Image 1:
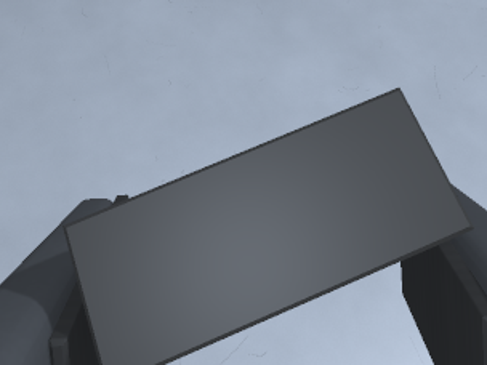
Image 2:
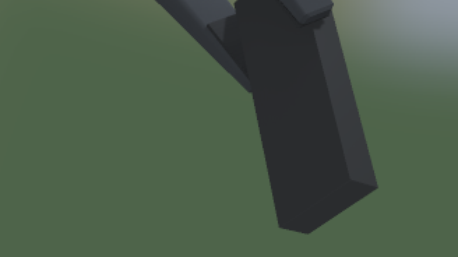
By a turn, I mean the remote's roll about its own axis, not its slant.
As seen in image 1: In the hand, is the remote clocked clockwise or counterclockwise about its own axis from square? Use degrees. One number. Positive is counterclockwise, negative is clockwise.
18

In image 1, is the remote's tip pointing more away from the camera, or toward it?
away

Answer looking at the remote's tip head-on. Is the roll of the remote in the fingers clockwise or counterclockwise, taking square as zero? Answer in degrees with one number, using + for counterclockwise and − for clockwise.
-18
